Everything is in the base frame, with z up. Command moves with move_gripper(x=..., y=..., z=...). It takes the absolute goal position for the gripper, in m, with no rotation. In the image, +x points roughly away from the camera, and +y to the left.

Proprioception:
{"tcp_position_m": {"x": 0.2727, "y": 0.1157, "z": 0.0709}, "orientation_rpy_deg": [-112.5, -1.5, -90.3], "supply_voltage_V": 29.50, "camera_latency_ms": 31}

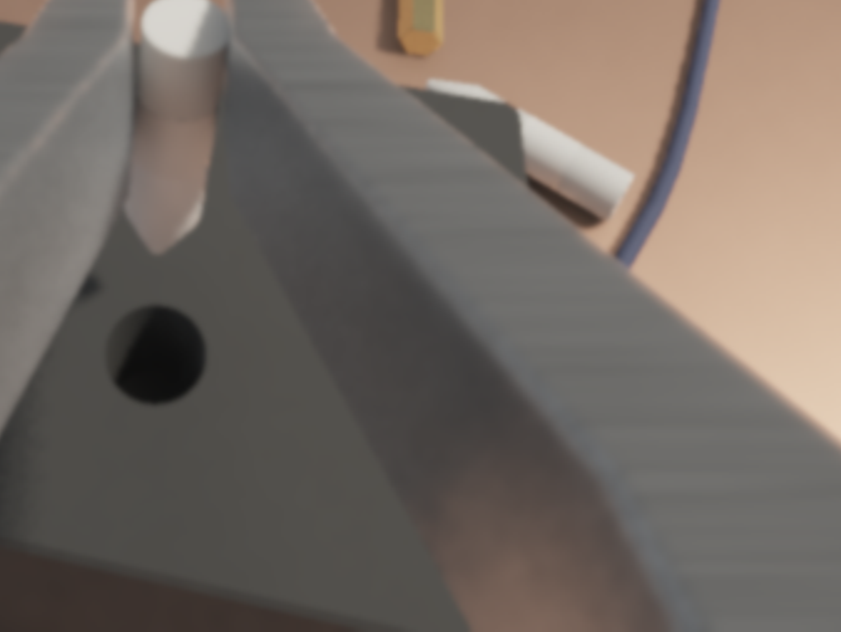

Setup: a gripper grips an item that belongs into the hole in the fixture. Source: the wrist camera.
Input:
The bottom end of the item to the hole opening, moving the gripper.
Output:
move_gripper(x=0.2644, y=0.1156, z=0.0608)
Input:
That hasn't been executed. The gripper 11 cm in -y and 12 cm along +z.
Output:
move_gripper(x=0.2727, y=0.0057, z=0.1909)
